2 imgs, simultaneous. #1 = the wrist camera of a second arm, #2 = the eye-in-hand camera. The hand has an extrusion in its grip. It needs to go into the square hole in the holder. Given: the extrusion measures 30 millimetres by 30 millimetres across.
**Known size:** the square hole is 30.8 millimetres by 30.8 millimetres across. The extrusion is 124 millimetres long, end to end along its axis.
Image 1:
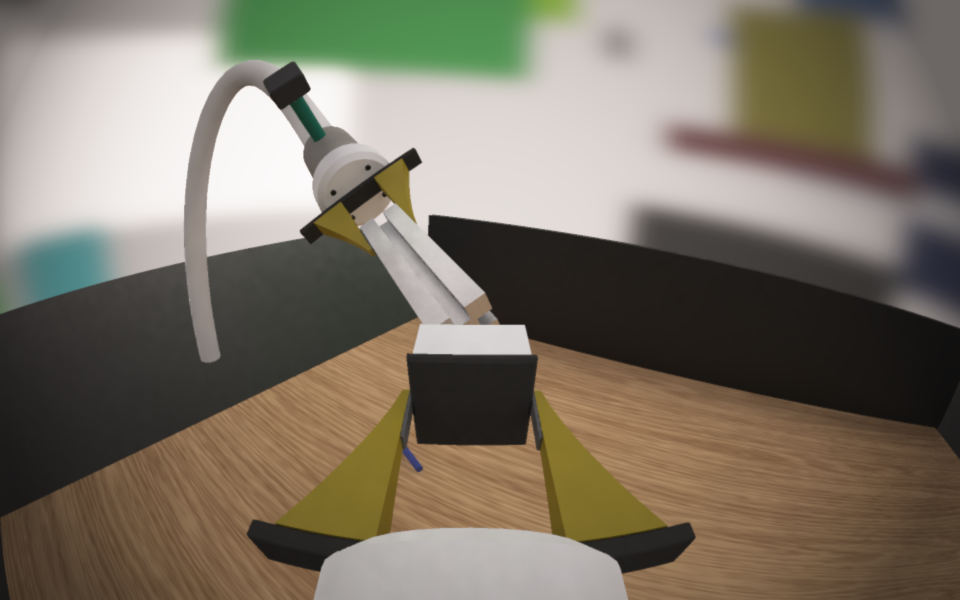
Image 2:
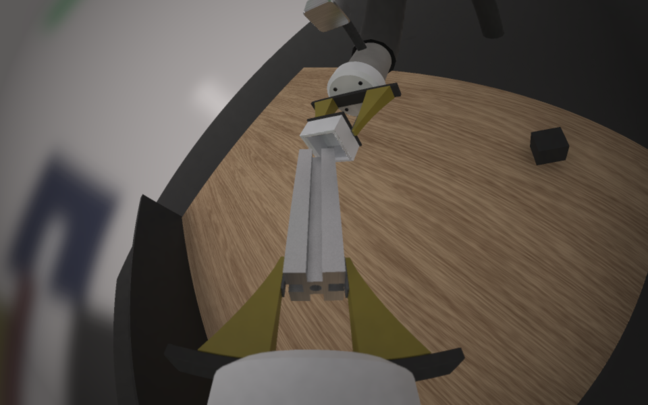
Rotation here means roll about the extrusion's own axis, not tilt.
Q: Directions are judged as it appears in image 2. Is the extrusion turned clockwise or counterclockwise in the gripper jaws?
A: Counterclockwise

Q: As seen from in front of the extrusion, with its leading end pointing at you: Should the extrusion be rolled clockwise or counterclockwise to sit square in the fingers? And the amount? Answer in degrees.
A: 3.7° counterclockwise
